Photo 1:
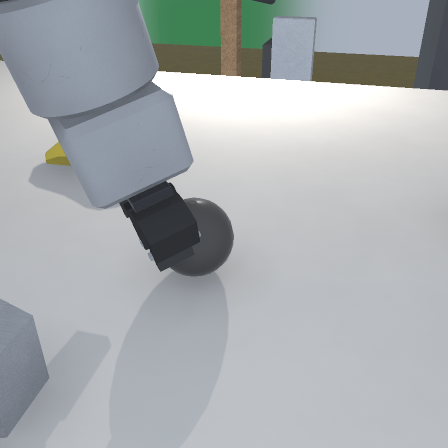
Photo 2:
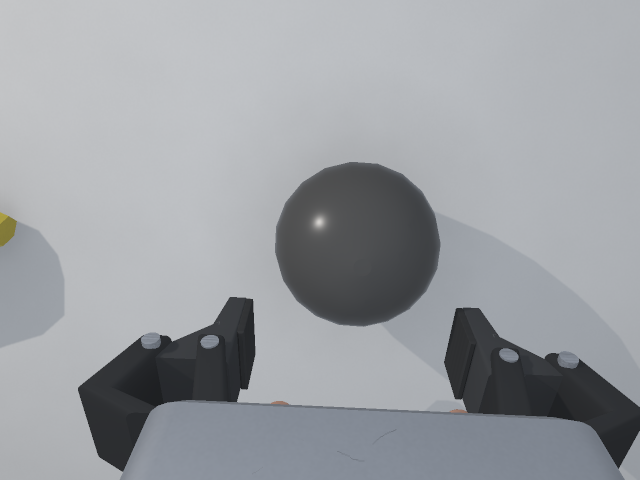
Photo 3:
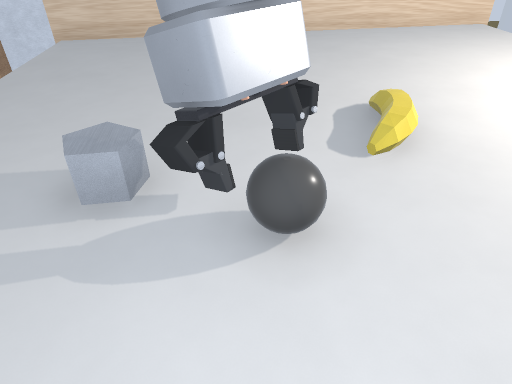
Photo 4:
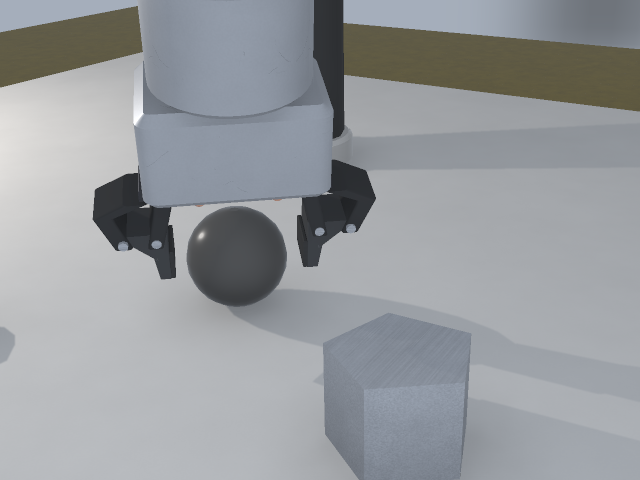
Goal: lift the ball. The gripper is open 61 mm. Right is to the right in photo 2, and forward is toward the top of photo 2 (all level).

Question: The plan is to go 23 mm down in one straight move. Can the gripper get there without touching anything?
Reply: Yes.
